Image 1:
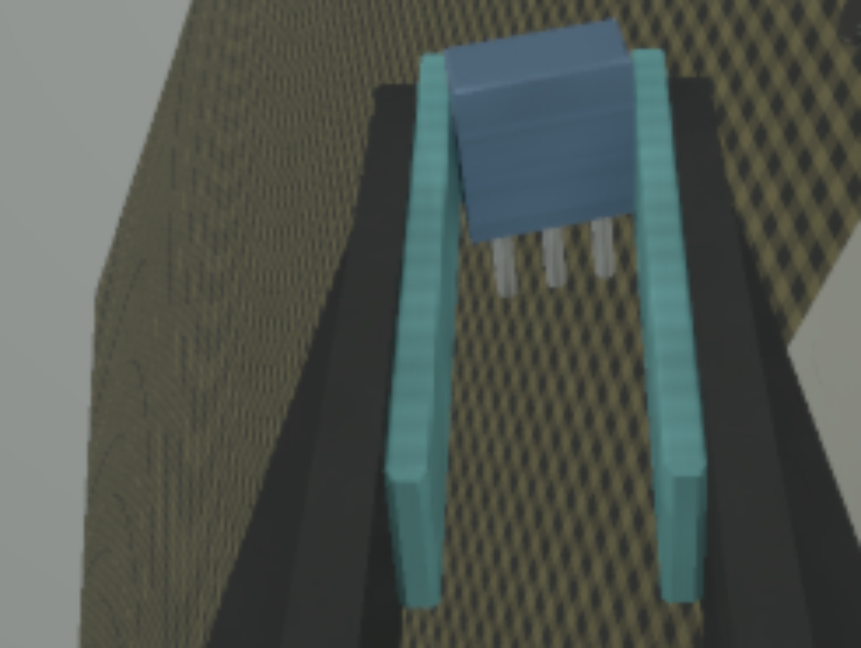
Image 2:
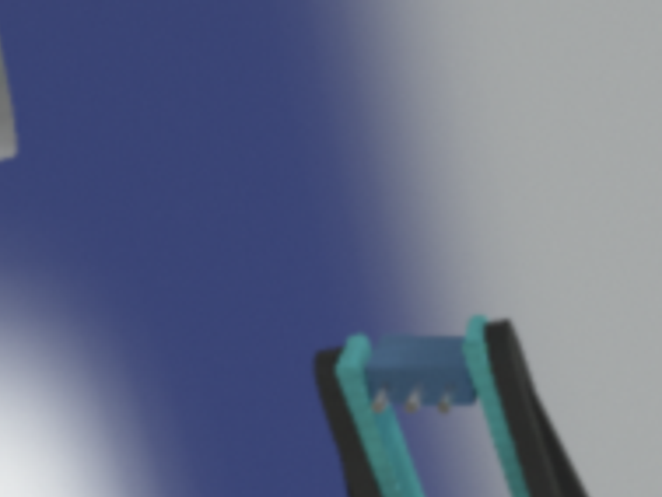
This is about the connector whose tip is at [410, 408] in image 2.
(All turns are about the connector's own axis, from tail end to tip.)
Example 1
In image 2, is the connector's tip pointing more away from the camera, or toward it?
toward
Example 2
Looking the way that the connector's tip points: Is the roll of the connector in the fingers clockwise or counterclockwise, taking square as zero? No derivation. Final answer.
counterclockwise
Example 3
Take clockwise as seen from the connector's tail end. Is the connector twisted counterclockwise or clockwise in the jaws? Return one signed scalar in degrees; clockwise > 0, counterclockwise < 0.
-10.7
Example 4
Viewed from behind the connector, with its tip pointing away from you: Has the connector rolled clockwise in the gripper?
no
